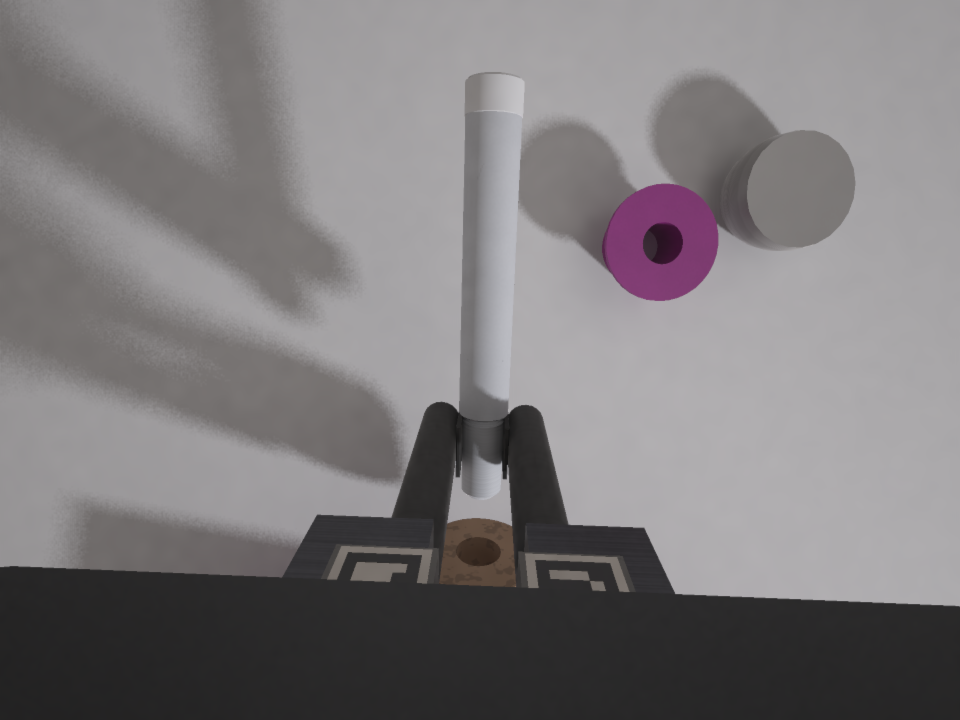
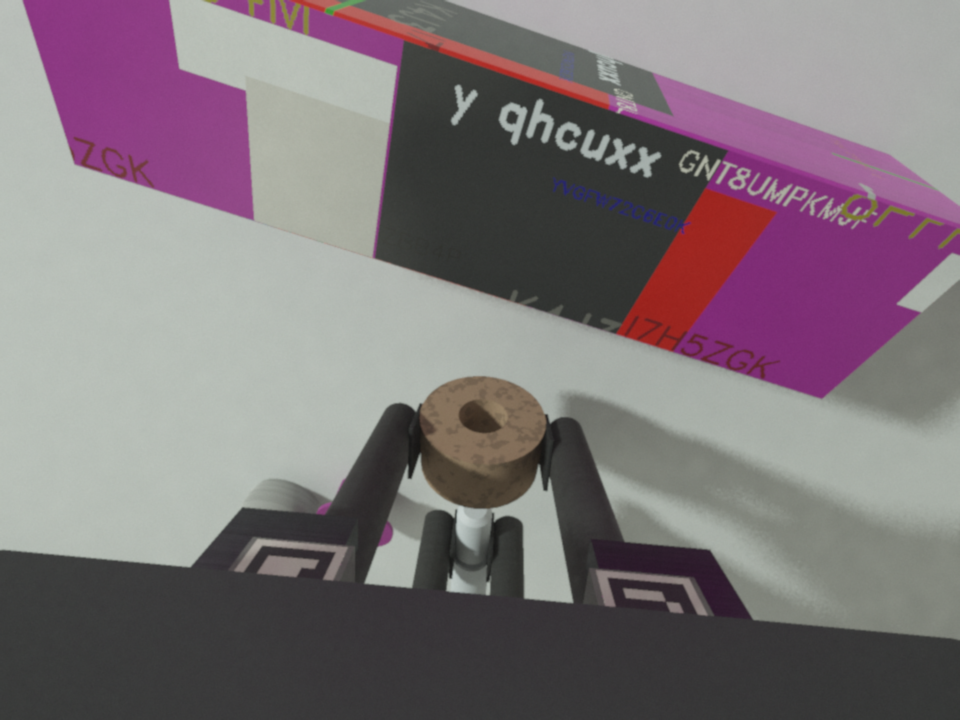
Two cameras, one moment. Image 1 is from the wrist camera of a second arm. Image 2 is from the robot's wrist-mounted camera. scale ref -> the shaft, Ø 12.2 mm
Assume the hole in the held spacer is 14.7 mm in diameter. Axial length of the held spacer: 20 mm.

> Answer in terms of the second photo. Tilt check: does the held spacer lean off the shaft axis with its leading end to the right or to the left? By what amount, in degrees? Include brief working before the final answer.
Leading end at (479, 460)
10 mm back along its center line: (481, 438)
If it were straight, that would be at (481, 438)
The difference has a component of 0.0 px to the left
At about 3.21 px/mm, that's 0.0 / 3.21 = 0.0 mm
Its back end leans asin(0.0 / 10) = 0° that way
=> 0°
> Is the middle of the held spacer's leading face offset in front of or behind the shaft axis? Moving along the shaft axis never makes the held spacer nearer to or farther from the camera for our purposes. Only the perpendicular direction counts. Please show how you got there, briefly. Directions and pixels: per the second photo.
The second photo: leading end at (479, 460), shaft at (475, 509)
The first photo: leading end at (478, 551), shaft at (480, 492)
Let g be the gap along the axis, d the offset away from the second photo's camera, and s the offset to the right in the second photo
s ≈ 0.1 mm
In the second photo it looks 15.0 mm out along the axis: 0.59 g + 0.81 d = 15.0
In the first photo it looks 18.3 mm out along the axis: 0.86 g - 0.51 d = 18.3
Solving: g = 22.5 mm, d = 2.1 mm
=> behind
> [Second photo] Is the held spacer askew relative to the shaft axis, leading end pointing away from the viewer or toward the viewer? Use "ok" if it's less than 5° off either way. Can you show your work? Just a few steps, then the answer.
If it were straight, the held spacer would be seen about 42° from end-on
It's seen about 42° from end-on
Its back end leans 42 - 42 = 0°
=> ok
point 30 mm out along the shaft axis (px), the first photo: (477, 574)
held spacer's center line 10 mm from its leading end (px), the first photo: (477, 577)
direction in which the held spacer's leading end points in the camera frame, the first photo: [0.03, -0.97, -0.25]
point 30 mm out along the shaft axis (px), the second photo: (479, 449)
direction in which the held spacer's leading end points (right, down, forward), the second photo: [-0.05, 0.81, 0.58]
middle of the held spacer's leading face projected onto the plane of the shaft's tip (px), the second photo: (475, 504)
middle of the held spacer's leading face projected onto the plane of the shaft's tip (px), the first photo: (480, 489)
